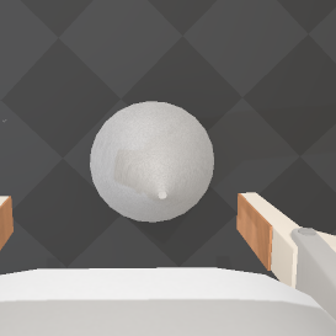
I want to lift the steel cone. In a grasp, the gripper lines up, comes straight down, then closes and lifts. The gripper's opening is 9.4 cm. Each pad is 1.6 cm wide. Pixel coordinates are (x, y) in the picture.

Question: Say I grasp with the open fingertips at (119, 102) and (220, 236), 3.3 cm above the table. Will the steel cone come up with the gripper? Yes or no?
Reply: No
